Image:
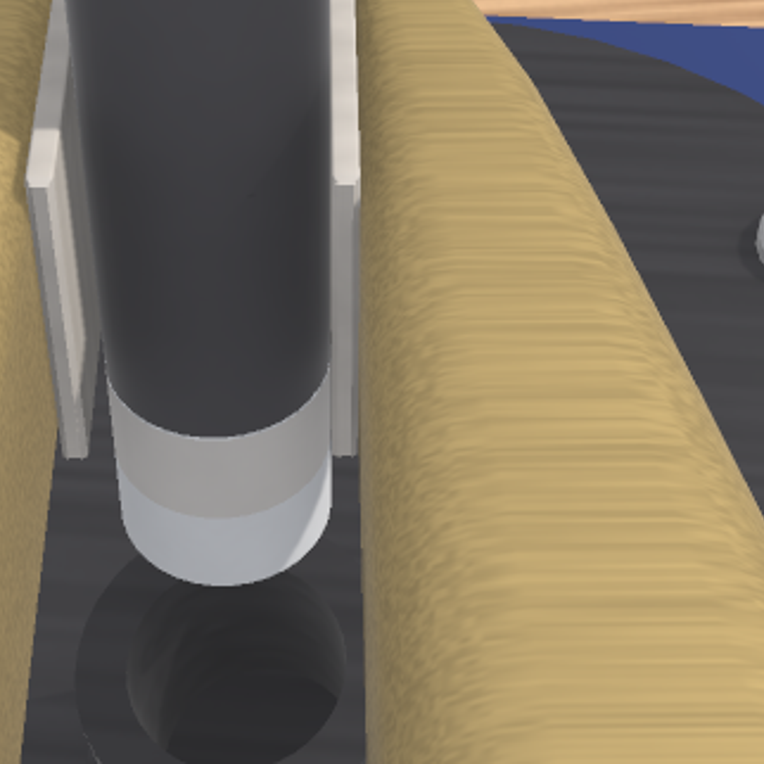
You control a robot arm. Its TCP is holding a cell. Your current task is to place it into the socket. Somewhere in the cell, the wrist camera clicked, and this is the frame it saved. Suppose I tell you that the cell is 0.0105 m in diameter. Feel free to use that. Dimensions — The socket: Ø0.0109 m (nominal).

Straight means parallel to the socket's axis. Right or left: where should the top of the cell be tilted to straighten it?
left

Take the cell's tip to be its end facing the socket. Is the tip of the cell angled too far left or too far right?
Too far left

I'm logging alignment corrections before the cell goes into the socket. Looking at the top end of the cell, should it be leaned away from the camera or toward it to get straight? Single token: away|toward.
toward

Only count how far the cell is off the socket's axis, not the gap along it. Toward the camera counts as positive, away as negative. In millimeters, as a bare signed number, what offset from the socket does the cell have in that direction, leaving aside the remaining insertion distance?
-6.7
